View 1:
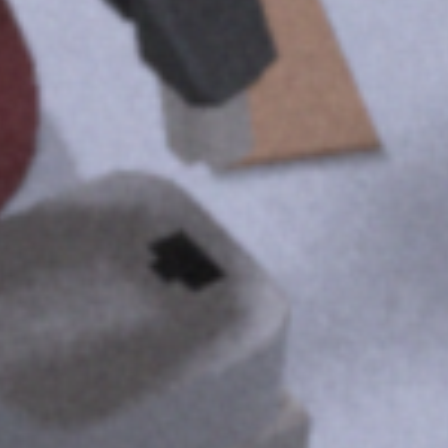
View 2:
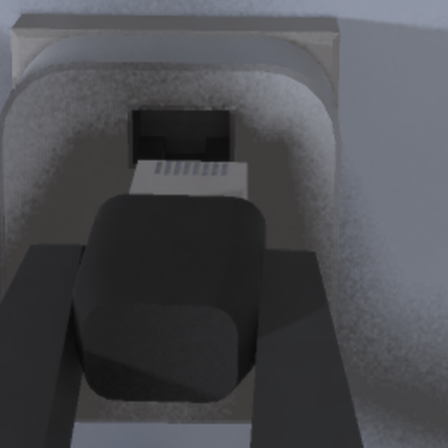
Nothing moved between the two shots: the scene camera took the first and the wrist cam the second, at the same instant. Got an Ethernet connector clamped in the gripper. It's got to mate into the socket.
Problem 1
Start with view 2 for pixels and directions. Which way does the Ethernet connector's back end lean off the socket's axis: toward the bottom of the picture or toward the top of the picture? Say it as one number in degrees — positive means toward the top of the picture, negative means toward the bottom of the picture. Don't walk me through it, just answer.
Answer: -8
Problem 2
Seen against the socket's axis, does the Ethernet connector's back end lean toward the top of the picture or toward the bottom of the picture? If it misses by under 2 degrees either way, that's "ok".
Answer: down
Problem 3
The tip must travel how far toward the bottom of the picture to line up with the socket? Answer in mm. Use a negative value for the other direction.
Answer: +0.4
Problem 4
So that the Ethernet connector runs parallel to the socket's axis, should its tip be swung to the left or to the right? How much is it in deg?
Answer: left, 3 degrees
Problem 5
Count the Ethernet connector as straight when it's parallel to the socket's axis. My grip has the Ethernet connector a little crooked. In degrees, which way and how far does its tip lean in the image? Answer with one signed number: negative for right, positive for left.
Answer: -3°
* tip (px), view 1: (210, 141)
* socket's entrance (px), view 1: (187, 261)
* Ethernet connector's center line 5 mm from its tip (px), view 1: (206, 116)
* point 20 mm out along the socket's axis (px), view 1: (195, 161)
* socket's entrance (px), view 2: (181, 137)
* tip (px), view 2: (193, 188)
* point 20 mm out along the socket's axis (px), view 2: (174, 179)
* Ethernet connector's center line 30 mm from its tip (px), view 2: (167, 319)
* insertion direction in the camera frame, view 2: [-0.03, -0.29, 0.96]
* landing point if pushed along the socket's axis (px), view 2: (200, 134)
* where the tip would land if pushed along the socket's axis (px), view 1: (198, 269)
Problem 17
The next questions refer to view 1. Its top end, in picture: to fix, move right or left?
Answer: right
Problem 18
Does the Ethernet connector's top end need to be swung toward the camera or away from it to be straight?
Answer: The top end needs to be swung away from the camera.
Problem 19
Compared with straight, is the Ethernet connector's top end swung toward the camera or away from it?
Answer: The top end is swung toward the camera.
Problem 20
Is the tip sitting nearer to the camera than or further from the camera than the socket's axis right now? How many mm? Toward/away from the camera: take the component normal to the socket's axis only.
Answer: nearer, 1.5 mm
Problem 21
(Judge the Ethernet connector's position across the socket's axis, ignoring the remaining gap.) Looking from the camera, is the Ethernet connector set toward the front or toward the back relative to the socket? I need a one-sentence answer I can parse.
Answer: It is set toward the front.
